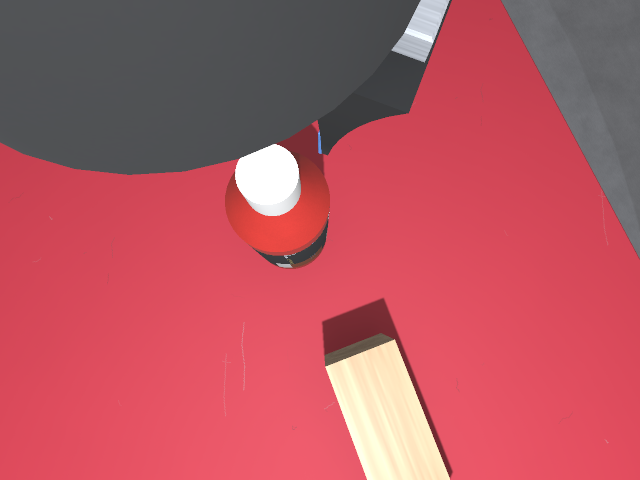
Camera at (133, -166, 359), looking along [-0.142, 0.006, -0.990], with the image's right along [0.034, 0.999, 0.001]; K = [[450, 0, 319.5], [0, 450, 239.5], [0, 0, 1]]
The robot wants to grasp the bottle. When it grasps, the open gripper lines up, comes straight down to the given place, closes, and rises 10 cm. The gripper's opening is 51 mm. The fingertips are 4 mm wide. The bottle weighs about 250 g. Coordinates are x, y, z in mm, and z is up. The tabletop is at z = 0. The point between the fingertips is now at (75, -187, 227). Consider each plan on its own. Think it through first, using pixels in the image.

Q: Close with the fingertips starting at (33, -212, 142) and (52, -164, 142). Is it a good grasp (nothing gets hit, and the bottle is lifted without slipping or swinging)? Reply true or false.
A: Open fingertips: (223, 109) and (317, 141)
Their height above the table: 142 mm
Way in: clear.
Between the pads: nothing. They close 14 mm to the side of it.
Answer: false

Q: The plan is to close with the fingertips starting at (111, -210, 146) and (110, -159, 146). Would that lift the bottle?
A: Open fingertips: (226, 259) and (333, 253)
Their height above the table: 146 mm
Way in: clear.
Between the pads: nothing. They close 18 mm to the side of it.
Answer: No.
